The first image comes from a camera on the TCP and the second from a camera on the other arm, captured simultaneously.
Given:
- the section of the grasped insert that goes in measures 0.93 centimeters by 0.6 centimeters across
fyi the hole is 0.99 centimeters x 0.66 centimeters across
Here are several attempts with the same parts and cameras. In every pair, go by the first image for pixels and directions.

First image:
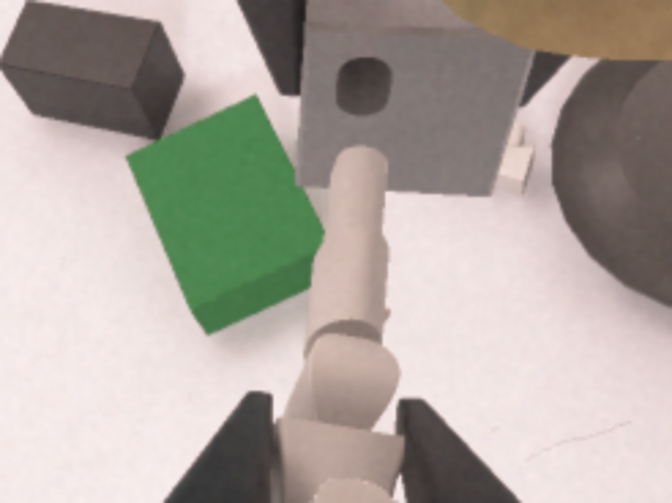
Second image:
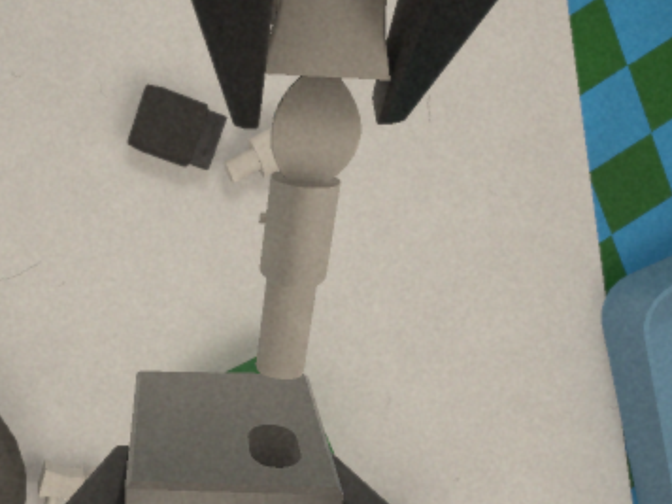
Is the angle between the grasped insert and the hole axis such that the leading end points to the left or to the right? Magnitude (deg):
4° right
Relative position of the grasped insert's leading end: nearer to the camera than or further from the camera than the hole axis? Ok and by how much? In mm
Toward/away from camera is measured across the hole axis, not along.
2.7 mm further
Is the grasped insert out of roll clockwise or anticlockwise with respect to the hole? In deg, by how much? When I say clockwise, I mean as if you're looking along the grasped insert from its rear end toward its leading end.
7° clockwise
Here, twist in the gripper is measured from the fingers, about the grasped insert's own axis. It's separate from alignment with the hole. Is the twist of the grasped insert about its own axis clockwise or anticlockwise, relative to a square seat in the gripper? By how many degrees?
7° clockwise
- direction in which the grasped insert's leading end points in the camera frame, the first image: [0.14, -0.89, 0.44]

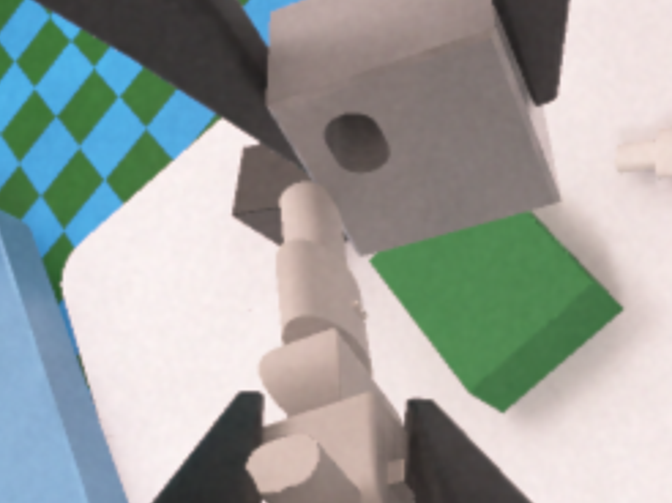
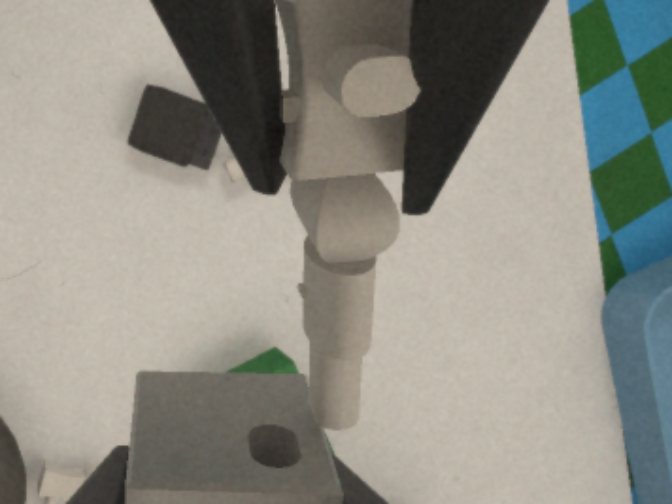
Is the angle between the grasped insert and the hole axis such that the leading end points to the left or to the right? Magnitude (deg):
5° left
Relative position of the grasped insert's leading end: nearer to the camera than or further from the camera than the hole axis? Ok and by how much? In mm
9.0 mm further
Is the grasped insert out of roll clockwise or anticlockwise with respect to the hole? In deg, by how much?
2° anticlockwise
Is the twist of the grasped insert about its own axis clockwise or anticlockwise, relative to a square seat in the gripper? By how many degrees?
28° anticlockwise
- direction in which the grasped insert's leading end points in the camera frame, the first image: [-0.02, -0.75, 0.66]

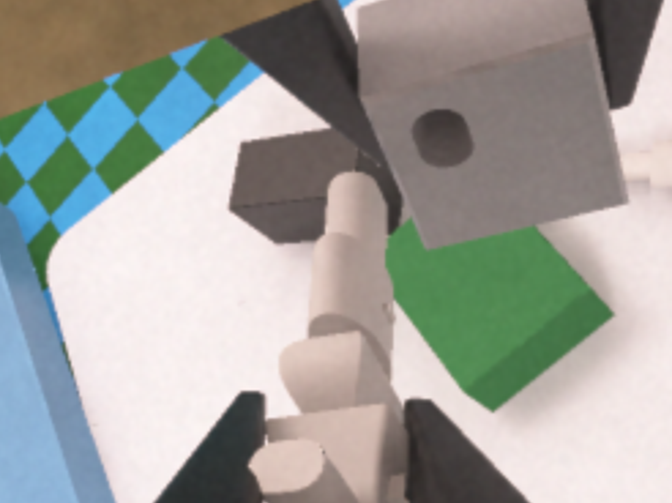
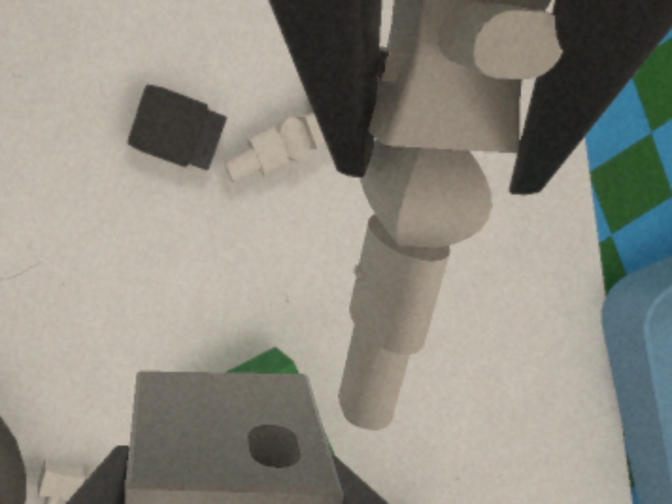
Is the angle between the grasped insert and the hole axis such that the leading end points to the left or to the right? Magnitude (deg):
4° right
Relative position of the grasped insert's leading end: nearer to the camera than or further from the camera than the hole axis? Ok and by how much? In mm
3.1 mm further
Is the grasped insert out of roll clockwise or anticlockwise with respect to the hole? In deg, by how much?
1° anticlockwise
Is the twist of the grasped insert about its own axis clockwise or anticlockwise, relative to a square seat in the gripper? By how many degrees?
24° anticlockwise
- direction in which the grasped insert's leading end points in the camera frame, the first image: [0.12, -0.79, 0.60]

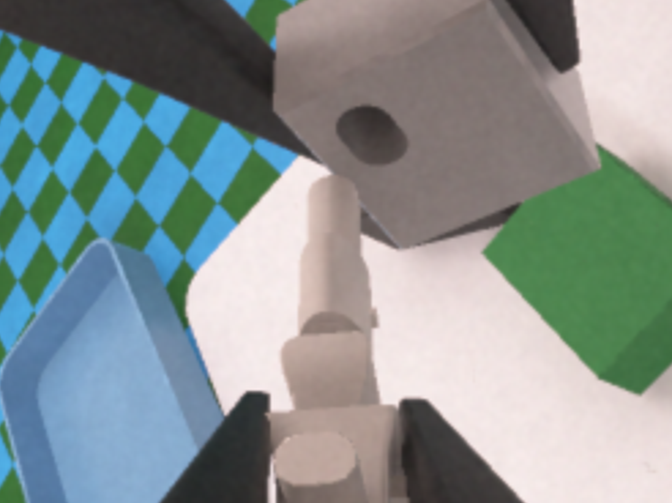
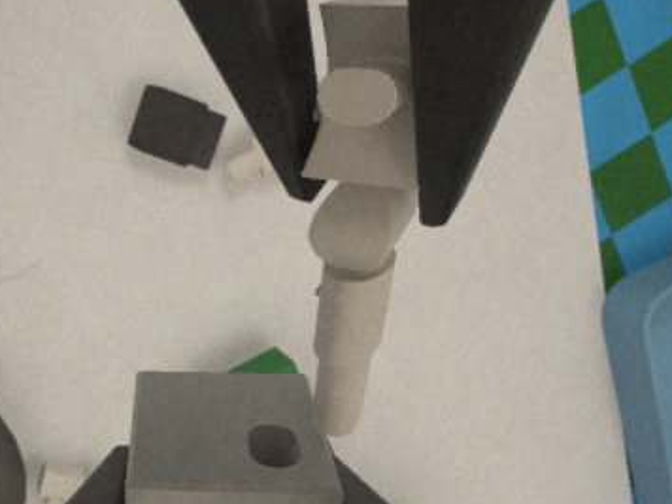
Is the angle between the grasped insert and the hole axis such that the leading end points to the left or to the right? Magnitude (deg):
0°
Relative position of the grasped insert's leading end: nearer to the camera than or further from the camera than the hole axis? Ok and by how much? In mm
10.3 mm further
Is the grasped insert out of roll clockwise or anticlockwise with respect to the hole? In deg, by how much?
25° clockwise
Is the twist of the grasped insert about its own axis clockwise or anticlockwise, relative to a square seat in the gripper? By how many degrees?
12° anticlockwise
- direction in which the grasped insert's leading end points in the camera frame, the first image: [0.06, -0.78, 0.63]
